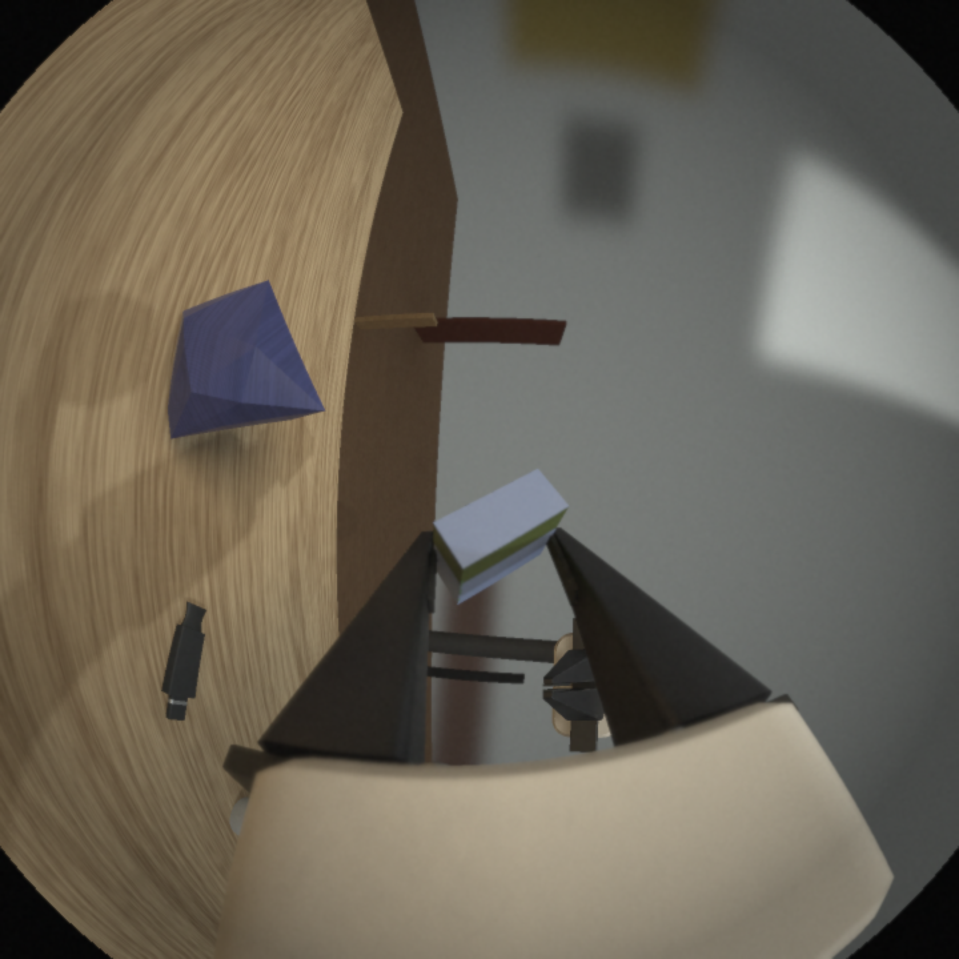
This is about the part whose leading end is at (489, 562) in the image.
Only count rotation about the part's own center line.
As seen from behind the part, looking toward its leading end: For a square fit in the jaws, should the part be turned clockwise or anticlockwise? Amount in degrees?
30° clockwise

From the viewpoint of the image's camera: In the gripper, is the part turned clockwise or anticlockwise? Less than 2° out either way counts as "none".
Anticlockwise

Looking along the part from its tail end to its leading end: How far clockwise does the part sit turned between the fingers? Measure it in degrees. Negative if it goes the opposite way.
-30
